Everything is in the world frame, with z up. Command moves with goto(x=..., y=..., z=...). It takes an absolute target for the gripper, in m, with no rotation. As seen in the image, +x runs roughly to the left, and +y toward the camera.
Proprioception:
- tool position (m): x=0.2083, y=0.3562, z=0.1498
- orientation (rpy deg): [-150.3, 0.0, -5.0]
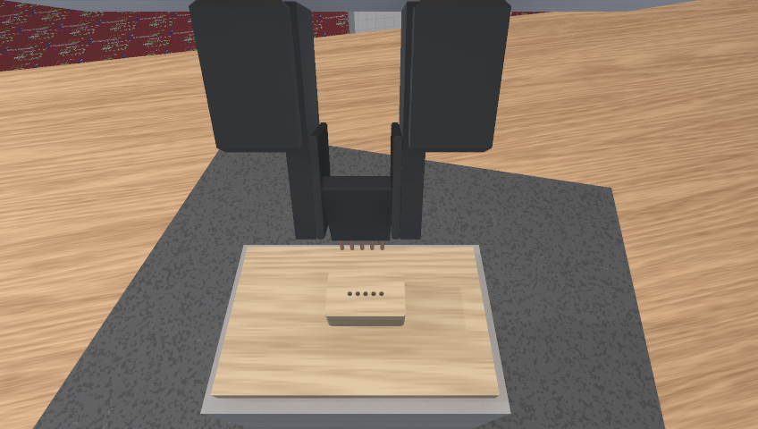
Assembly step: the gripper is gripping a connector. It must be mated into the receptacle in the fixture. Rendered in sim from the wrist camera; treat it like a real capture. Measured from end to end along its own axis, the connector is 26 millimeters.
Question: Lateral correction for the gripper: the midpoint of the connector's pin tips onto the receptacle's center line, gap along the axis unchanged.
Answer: goto(x=0.2083, y=0.3562, z=0.1498)
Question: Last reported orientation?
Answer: [-150.3, 0.0, -5.0]
